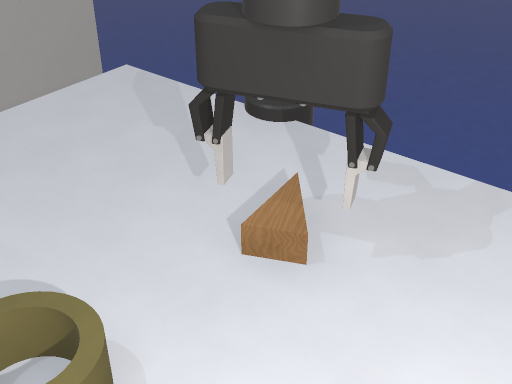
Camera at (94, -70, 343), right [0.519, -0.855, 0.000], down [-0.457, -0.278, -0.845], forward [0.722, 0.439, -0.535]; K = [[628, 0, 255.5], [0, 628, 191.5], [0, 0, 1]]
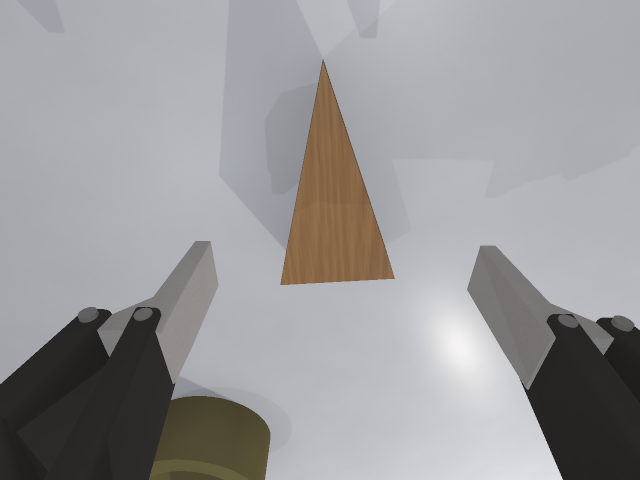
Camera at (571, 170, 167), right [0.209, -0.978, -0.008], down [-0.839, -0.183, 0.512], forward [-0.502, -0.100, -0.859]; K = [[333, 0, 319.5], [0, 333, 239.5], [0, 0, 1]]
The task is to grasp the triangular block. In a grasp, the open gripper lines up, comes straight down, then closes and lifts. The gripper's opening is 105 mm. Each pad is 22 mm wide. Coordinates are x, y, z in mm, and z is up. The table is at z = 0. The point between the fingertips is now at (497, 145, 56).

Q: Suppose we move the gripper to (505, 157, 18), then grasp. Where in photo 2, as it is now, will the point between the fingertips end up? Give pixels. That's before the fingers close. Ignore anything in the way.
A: (321, 202)

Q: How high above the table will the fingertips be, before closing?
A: 18 mm

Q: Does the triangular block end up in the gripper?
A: Yes.

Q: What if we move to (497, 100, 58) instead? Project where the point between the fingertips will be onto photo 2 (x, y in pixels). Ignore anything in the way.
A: (449, 288)

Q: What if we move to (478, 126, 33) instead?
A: (369, 276)

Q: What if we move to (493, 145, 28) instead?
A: (339, 238)
